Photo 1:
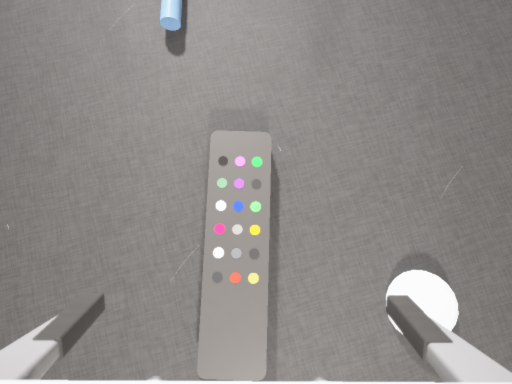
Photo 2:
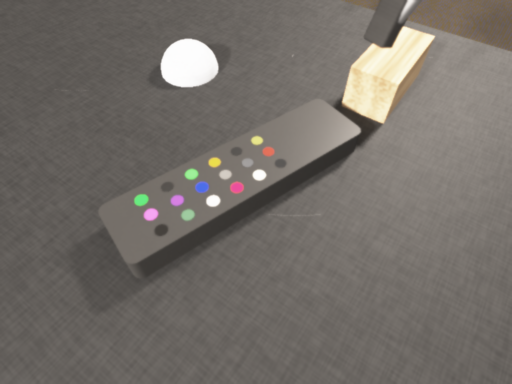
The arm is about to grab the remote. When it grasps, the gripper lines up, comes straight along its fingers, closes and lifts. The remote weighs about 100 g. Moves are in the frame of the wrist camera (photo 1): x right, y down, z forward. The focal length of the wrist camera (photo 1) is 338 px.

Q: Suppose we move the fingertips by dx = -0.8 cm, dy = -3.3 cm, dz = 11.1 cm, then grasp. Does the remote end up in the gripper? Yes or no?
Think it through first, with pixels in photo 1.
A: Open fingertips: (162, 206) and (315, 207)
Their height above the table: 0.8 cm
Way in: clear.
The fingers overlap it by 1.1 cm from their tips.
Width at the pads: 4.3 cm
Once gripped, the pads press on it head-on.
Weight: about 100 g
Center of mass: (237, 247)
The pads can hold that.
Answer: Yes

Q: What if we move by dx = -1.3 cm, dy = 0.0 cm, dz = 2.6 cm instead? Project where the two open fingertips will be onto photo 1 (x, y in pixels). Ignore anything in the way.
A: (101, 283) and (336, 285)
